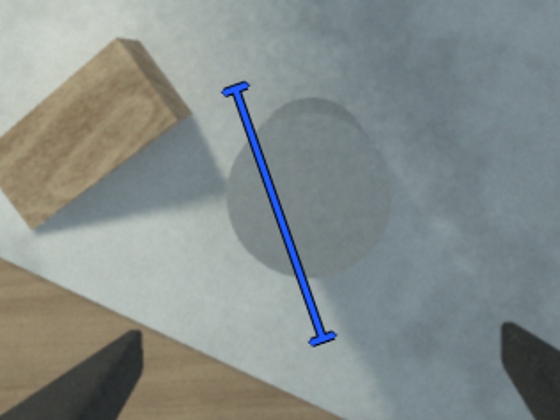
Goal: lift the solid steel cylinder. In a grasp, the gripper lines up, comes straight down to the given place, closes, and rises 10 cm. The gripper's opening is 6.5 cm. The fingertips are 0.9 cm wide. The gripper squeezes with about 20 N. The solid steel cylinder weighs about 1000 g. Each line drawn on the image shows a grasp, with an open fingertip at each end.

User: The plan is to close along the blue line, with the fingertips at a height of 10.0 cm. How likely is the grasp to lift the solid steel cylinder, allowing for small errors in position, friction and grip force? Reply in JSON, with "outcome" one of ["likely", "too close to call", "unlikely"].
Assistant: {"outcome": "unlikely"}
